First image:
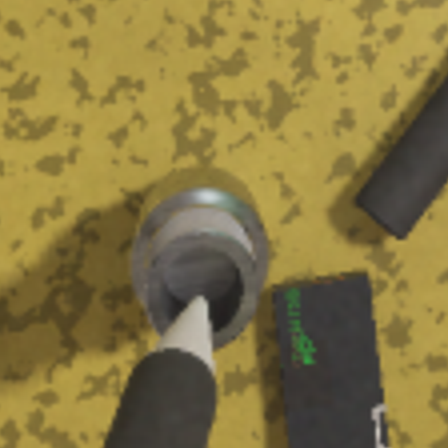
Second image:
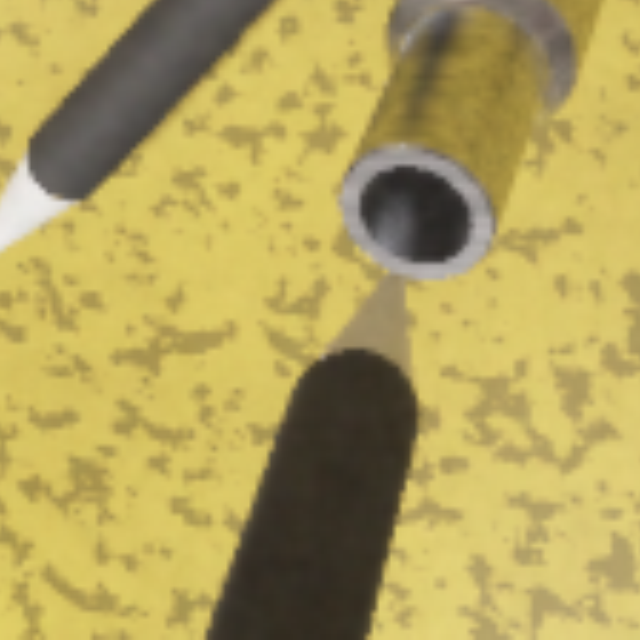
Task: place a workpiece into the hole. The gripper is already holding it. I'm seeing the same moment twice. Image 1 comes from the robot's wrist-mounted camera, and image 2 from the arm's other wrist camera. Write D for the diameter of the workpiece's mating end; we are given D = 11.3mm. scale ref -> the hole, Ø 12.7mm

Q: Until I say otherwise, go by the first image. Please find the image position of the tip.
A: (199, 304)
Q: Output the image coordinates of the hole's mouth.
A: (202, 291)
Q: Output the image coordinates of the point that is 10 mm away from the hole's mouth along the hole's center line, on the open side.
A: (202, 304)
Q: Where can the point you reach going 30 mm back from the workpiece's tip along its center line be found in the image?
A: (163, 420)
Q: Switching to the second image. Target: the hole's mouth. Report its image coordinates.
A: (415, 215)
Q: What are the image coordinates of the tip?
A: (393, 282)
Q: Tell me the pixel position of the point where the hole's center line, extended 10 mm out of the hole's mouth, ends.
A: (387, 285)
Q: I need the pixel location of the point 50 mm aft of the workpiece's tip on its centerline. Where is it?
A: (297, 603)
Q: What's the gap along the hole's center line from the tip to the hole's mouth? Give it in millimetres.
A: 9.6 mm
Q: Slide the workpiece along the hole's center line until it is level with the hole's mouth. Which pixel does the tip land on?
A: (419, 215)
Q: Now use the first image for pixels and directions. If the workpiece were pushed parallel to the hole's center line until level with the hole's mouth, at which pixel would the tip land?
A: (198, 291)
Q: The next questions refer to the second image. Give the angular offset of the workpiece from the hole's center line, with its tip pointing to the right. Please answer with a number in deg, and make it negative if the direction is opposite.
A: -2.7
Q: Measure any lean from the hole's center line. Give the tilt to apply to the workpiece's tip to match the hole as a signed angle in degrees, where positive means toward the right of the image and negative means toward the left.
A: +2.7°
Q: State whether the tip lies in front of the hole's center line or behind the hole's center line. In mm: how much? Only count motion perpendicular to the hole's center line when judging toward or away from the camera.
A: in front, 0.2 mm
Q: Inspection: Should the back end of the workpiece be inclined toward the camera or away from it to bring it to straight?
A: The back end should be inclined 17.8° away from the camera.
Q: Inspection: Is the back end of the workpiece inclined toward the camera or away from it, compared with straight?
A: The back end is inclined 17.8° toward the camera.
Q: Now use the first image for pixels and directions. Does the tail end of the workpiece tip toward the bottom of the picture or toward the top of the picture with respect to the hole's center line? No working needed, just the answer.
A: down
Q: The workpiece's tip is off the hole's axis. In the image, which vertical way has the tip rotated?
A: Up
